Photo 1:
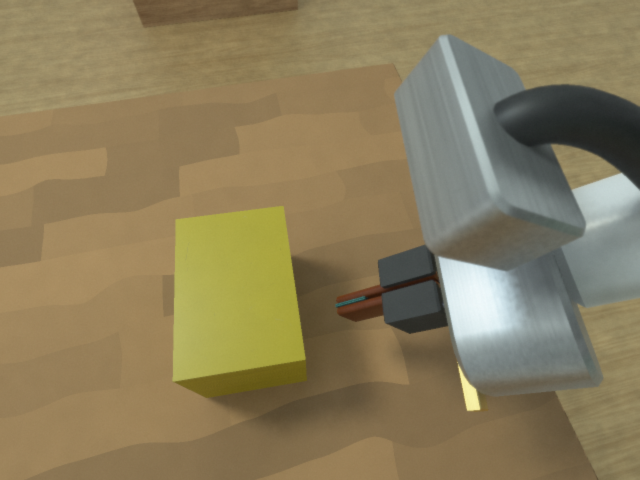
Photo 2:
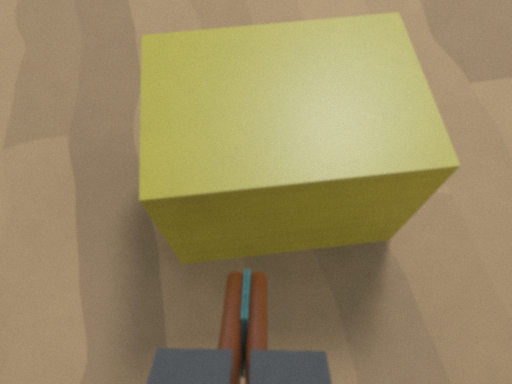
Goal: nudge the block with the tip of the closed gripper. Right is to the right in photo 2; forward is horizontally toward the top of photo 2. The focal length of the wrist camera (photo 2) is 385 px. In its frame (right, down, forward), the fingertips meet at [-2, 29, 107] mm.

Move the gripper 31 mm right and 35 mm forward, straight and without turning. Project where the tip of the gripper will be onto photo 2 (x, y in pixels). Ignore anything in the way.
[344, 183]

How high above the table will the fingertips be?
48 mm

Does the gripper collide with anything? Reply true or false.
true
